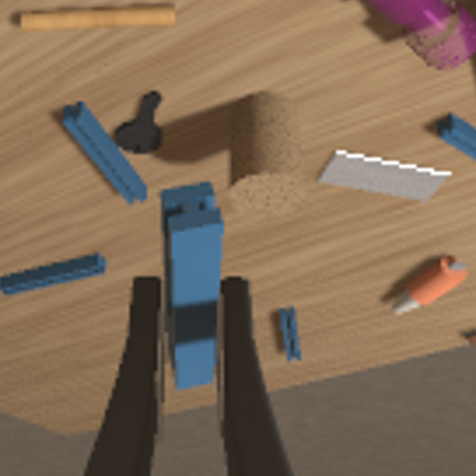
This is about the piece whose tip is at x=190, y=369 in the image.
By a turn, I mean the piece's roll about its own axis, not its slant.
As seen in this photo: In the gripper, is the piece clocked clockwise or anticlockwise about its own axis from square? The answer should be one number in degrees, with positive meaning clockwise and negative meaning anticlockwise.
-14
